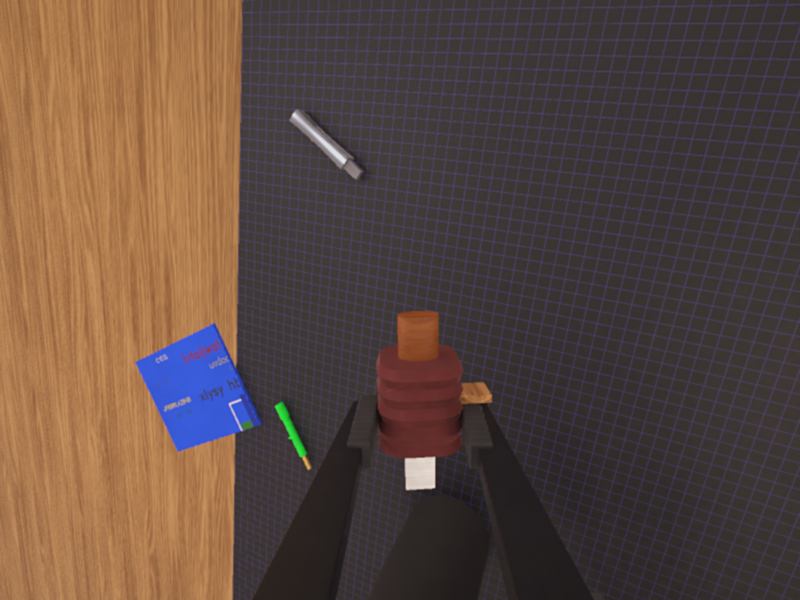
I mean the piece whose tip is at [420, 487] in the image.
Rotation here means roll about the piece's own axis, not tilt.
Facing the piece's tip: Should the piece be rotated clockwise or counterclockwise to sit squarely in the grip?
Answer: Counterclockwise
